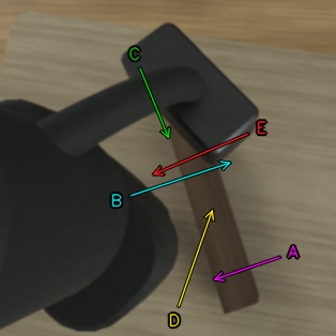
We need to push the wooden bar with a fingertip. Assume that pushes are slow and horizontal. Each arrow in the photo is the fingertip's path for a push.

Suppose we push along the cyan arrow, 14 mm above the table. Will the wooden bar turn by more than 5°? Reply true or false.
true
